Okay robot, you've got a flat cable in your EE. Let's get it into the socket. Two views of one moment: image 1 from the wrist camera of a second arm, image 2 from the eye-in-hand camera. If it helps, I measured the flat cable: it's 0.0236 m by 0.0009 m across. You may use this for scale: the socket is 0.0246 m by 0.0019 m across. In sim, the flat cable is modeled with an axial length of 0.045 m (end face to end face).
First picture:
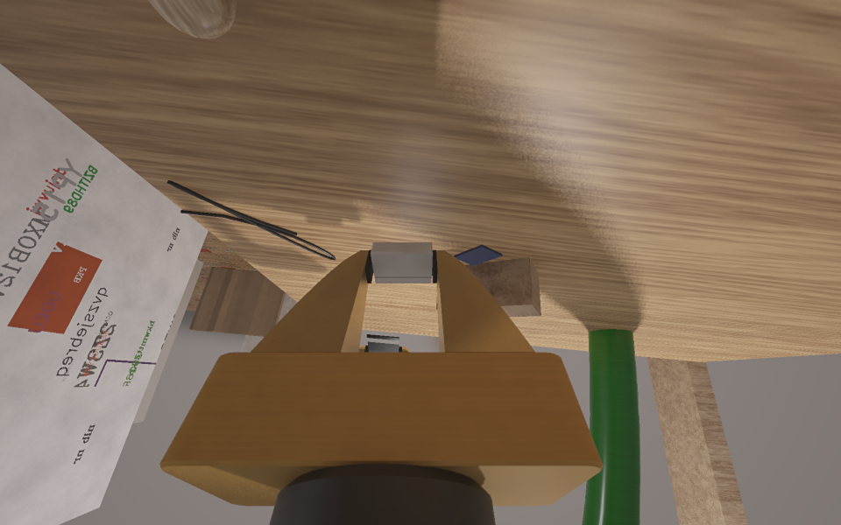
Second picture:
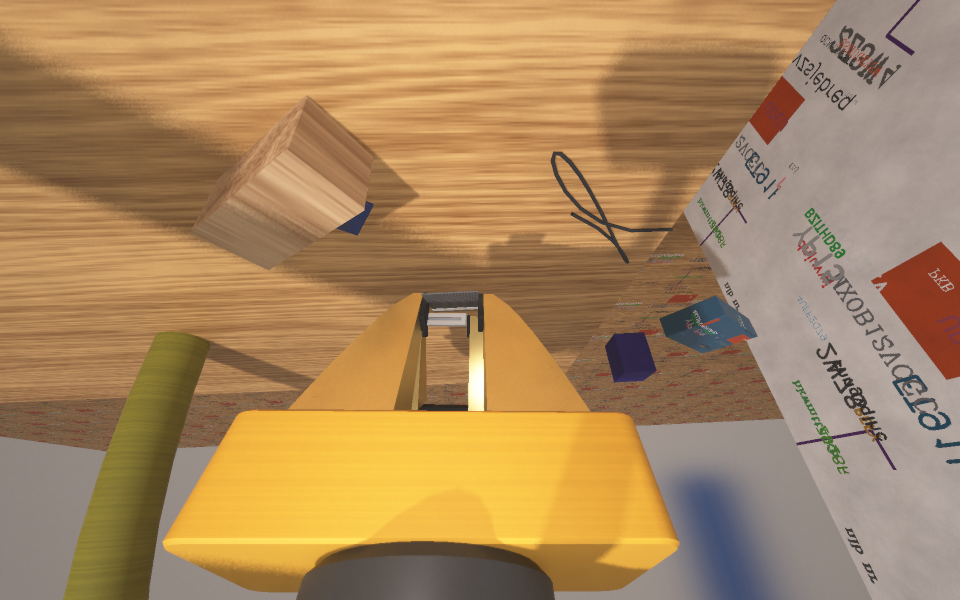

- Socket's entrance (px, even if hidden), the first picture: (403, 278)
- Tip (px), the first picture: (382, 336)
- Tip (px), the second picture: (456, 310)
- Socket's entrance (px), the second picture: (444, 318)
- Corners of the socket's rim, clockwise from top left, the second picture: (427, 317), (460, 317), (460, 320), (427, 320)
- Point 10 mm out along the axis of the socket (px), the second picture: (441, 317)
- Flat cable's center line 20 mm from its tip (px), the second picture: (453, 303)
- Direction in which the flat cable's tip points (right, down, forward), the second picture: [-0.01, 0.20, 0.98]
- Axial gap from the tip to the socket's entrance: 62.6 mm
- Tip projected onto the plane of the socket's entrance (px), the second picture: (468, 318)
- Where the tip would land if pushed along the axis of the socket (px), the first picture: (373, 277)
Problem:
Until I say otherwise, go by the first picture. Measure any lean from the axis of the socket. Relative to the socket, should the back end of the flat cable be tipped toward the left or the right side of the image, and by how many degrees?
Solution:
Toward the right side, 3 degrees
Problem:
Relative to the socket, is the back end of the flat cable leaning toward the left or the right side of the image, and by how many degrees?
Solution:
Toward the left side, 3 degrees
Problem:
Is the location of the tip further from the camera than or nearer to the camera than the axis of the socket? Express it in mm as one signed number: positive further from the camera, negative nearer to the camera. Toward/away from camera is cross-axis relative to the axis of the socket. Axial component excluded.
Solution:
3.2
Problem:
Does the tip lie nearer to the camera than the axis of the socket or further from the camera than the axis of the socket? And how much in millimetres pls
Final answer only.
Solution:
3.2 mm further
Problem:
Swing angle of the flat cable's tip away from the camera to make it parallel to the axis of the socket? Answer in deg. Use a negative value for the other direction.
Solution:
5
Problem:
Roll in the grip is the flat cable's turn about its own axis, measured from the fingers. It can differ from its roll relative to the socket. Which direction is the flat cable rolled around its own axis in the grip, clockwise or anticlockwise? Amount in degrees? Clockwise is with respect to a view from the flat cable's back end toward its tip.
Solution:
3 deg anticlockwise
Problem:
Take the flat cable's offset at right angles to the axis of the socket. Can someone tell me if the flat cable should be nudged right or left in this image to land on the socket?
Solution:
It should be nudged right.
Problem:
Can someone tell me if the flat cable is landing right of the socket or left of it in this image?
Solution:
It's landing left of it.
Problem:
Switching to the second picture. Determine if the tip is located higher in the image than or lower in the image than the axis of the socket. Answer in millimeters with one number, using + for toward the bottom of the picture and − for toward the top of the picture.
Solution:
-0.4
